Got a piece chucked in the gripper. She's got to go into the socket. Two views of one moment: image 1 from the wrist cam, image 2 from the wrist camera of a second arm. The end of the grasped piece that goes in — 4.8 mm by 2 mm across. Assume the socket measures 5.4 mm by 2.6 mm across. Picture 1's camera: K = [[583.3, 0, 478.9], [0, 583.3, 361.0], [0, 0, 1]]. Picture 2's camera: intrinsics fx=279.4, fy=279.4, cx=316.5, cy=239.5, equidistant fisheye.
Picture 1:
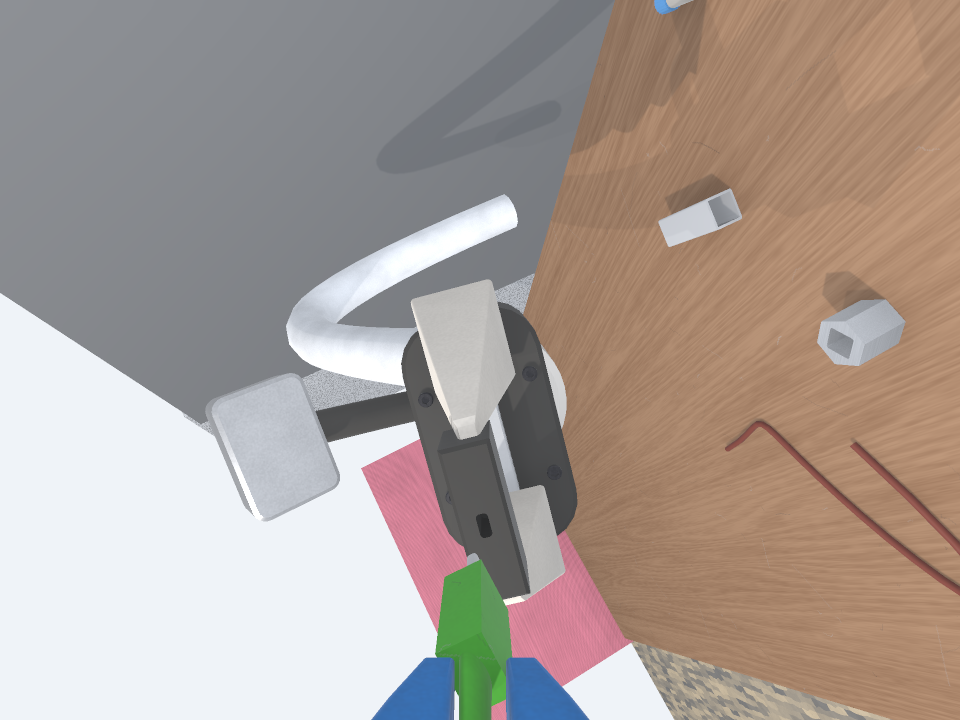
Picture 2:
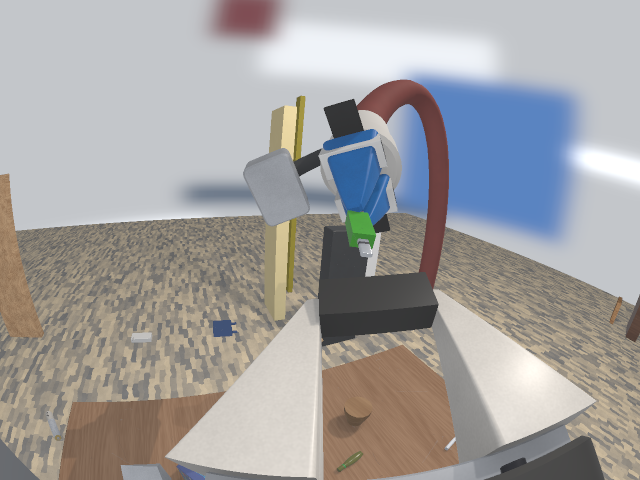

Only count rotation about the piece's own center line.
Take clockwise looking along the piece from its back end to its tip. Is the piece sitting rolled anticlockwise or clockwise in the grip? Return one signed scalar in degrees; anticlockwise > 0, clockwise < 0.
27
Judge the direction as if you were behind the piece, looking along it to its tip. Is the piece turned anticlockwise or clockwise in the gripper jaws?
anticlockwise
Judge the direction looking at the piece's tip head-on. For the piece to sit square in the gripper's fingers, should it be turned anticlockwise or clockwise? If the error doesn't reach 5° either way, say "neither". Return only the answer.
anticlockwise
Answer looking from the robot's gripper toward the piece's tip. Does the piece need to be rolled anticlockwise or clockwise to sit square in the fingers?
clockwise
